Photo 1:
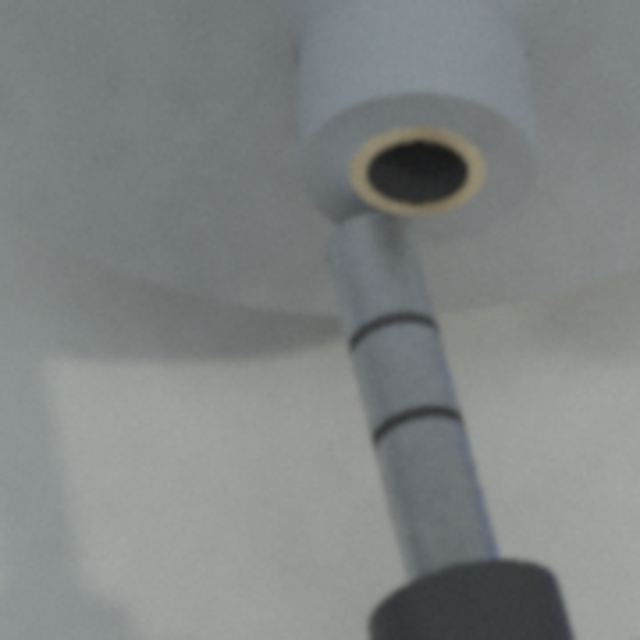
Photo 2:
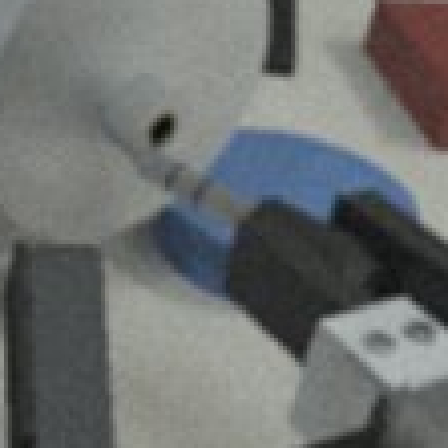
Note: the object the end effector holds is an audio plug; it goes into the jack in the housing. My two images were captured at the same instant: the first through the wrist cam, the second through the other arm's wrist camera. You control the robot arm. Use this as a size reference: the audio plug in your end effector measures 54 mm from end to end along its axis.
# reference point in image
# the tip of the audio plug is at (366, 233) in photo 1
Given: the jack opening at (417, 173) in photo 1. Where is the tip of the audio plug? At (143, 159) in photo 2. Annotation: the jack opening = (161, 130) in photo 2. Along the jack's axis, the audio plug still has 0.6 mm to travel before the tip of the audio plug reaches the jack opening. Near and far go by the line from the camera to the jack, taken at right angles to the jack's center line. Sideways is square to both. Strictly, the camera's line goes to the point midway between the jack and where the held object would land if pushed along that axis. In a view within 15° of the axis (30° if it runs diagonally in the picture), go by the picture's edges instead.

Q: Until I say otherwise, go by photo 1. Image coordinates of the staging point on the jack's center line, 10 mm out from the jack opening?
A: (422, 298)
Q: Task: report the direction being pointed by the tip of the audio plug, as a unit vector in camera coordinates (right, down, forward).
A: [-0.24, -0.91, 0.35]
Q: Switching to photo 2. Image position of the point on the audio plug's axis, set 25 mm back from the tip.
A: (238, 214)
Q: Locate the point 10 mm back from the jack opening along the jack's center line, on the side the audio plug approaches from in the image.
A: (191, 153)
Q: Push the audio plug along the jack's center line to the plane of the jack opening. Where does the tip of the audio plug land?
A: (141, 158)
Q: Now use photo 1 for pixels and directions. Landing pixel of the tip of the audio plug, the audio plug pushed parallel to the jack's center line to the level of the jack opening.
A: (366, 226)
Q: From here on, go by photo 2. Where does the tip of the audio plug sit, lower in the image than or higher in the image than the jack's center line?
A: lower
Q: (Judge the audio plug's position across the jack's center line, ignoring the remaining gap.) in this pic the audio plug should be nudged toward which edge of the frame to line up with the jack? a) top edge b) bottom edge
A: a
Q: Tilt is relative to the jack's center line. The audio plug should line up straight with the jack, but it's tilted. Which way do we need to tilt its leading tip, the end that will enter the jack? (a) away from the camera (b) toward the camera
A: a
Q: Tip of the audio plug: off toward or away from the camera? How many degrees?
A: Toward, 8.4°
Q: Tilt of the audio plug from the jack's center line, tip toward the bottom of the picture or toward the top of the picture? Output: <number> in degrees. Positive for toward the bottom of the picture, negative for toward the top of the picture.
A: +7.1
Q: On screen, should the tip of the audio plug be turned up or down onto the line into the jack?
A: up
